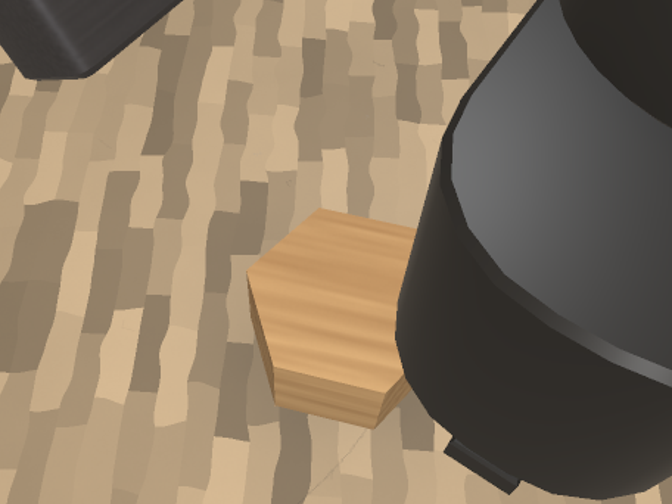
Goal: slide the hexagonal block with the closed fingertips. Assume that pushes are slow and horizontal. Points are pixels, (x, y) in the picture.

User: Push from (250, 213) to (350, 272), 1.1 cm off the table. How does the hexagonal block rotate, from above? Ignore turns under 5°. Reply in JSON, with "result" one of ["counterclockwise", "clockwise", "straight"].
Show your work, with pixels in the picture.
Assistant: In the picture, it goes mostly right.
The center of mass is at (346, 318). Projected to the push's height, it's at (345, 325).
The push's line passes above the center of mass.
Pushing right, above the center of mass, turns it clockwise.
Answer: {"result": "clockwise"}
